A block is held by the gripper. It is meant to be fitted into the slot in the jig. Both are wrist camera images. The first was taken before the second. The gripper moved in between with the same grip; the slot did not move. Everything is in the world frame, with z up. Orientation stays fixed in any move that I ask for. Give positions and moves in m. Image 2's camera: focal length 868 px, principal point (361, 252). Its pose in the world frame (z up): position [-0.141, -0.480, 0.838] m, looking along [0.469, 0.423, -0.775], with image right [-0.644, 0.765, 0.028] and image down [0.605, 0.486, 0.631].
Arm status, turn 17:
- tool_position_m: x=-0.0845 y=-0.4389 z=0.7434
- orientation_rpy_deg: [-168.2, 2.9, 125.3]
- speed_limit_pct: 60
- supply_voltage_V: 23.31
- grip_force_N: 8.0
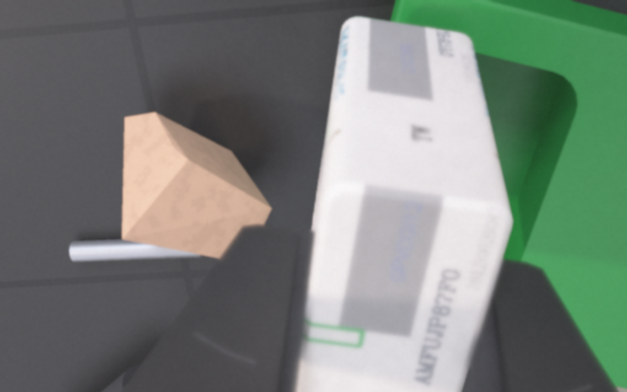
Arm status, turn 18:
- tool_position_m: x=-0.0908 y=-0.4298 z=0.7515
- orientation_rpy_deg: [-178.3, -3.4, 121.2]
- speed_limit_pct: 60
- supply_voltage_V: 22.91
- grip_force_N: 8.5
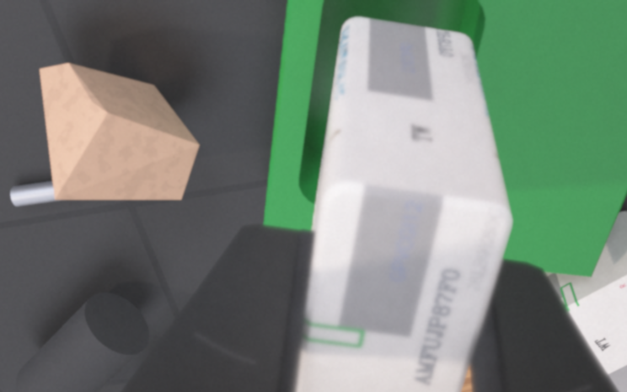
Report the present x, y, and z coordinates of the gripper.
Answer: x=-0.0908 y=-0.4298 z=0.7515

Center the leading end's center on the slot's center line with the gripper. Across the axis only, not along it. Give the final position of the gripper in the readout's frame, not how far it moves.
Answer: x=-0.0896 y=-0.4282 z=0.7515

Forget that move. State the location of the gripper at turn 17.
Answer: x=-0.0845 y=-0.4389 z=0.7434
